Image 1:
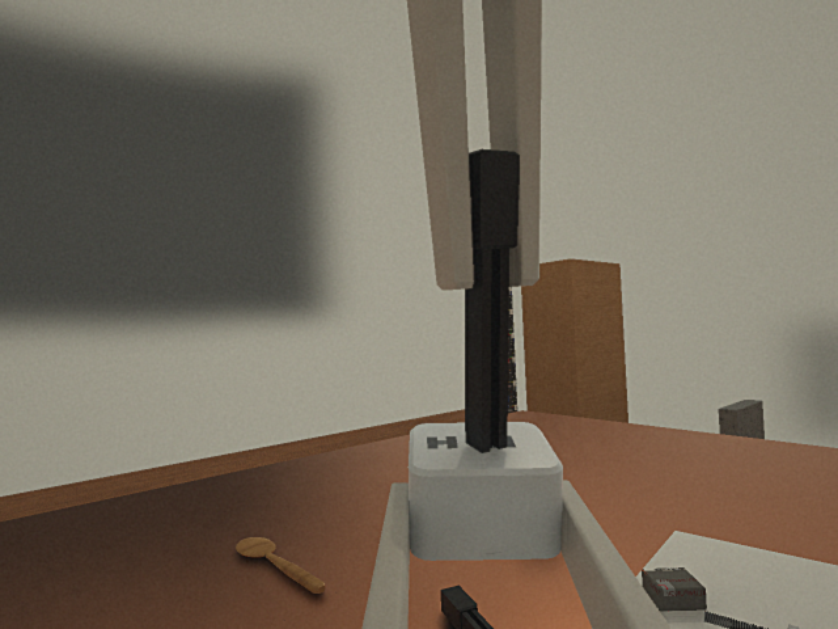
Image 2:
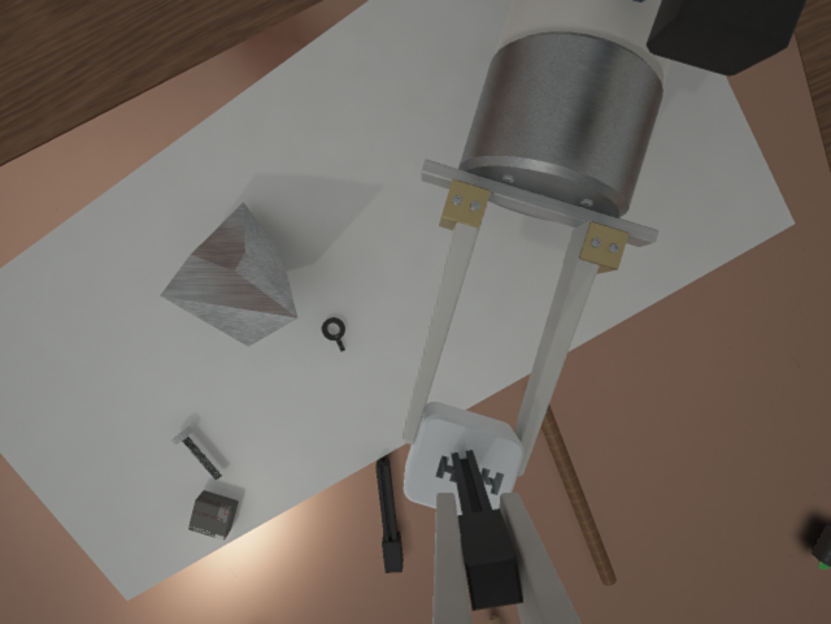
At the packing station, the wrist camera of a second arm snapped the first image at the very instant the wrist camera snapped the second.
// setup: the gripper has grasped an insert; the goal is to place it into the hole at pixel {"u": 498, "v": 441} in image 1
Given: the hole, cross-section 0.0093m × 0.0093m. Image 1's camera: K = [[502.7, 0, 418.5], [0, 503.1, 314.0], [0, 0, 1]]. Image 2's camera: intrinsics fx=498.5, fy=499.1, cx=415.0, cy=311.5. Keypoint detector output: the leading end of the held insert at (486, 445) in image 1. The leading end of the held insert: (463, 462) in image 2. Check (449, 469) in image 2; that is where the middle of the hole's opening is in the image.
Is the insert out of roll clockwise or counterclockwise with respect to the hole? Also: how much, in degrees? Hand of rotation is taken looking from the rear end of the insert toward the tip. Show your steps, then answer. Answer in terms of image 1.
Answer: Across its tip, its midline runs from (473, 447) to (498, 442)
Matched to the hole, that would run from (470, 445) to (501, 444)
So it's rolled about 27° counterclockwise
Final answer: 27 deg counterclockwise
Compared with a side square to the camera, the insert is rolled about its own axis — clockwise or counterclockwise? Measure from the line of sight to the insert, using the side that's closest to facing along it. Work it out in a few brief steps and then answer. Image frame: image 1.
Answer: Across its tip, its midline runs from (473, 447) to (498, 442)
Square to the camera, that would run from (470, 444) to (501, 445)
So it's rolled about 34° counterclockwise
Final answer: Counterclockwise
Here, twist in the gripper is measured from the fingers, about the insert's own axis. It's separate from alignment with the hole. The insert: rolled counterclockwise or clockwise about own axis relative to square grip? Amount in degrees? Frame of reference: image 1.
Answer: 10 deg counterclockwise
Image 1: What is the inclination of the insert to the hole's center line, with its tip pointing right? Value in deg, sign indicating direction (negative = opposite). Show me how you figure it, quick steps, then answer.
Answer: Tip at (486, 445)
50 mm back along its center line: (486, 278)
If it were straight, that would be at (486, 278)
The difference has a component of 0.0 px left
At about 3.52 px/mm, that's 0.0 / 3.52 = 0.0 mm
Its rear end leans asin(0.0 / 50) = 0° that way
Final answer: 0
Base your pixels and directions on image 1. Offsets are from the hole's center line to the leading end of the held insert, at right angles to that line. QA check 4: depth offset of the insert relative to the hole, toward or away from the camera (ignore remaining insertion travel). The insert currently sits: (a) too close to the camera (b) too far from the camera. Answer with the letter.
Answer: a
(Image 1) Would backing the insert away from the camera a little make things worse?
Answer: No
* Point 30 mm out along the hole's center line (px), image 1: (499, 346)
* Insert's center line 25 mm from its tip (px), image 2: (469, 486)
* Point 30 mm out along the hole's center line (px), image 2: (454, 499)
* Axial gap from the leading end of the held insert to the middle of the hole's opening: 1.0 mm
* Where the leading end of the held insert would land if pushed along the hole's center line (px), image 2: (463, 461)
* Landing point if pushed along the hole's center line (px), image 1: (485, 448)
